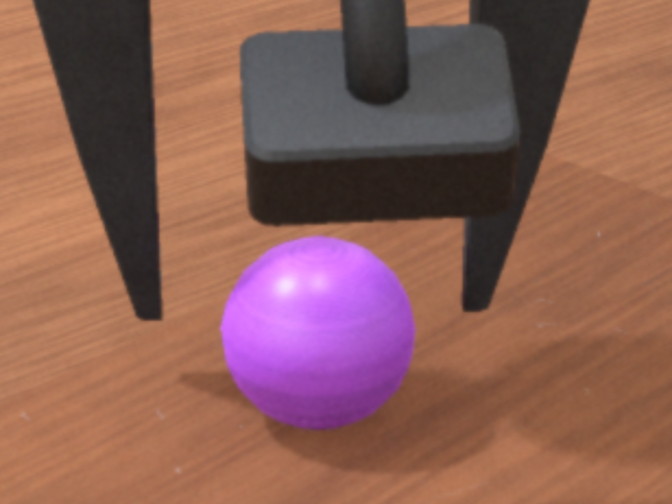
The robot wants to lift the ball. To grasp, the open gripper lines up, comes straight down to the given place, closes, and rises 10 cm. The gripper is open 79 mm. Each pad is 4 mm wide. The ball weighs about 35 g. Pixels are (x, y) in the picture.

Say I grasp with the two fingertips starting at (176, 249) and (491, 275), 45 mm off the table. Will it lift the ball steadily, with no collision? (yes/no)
no
